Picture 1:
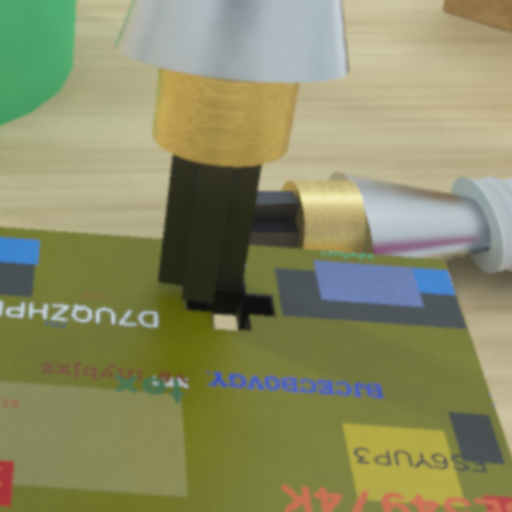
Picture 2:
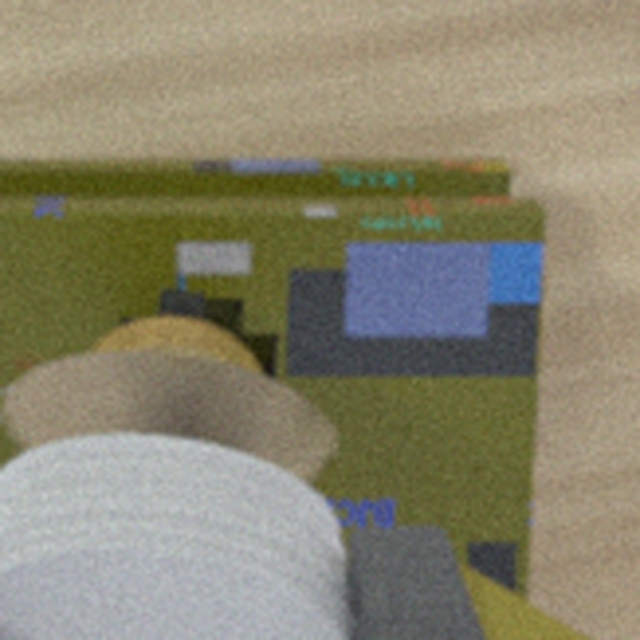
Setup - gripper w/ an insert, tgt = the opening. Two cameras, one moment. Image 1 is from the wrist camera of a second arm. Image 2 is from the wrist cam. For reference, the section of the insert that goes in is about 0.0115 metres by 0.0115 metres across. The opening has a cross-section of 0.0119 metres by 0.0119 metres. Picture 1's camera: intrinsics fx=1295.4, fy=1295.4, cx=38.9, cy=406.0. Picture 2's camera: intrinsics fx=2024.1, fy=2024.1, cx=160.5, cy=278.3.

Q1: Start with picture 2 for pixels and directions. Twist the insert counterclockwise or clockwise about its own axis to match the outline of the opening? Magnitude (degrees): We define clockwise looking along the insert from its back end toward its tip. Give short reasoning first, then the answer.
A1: Across its tip, its midline runs from (121, 337) to (229, 352)
Matched to the opening, that would run from (120, 344) to (229, 345)
So it's rolled about 8° clockwise
Final answer: 8° counterclockwise

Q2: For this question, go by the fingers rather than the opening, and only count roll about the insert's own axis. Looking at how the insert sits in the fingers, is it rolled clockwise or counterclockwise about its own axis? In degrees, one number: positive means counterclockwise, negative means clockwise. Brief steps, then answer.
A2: Across its tip, its midline runs from (121, 337) to (229, 352)
Square in the fingers, that would run from (120, 344) to (229, 345)
So it's rolled about 8° clockwise
Final answer: -8

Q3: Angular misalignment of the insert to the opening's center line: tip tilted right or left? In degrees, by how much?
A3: 1° right

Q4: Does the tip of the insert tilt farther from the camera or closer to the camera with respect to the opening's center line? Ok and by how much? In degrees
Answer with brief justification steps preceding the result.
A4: Tip at (175, 345)
50 mm back along its center line: (166, 492)
If it were straight, that would be at (179, 528)
The difference has a component of 36.7 px closer to the camera
At about 12.27 px/mm, that's 36.7 / 12.27 = 3.0 mm
Its back end leans asin(3.0 / 50) = 3° that way, so its tip points farther from the camera
Final answer: 3° farther

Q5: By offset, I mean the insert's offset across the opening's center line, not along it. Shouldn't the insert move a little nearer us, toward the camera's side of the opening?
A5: No

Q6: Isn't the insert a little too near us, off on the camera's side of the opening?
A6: Yes
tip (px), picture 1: (200, 280)
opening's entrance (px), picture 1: (229, 302)
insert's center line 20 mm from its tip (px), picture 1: (218, 148)
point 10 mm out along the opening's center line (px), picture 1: (241, 241)
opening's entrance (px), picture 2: (216, 357)
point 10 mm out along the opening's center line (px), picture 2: (219, 387)
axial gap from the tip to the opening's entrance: 2.0 mm
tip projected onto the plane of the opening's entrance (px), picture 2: (175, 339)
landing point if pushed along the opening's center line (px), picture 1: (198, 292)

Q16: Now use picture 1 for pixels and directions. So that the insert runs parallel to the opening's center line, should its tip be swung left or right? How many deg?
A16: 2° left

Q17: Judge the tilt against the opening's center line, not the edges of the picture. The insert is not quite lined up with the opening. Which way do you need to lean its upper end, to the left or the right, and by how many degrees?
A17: To the right, 2°
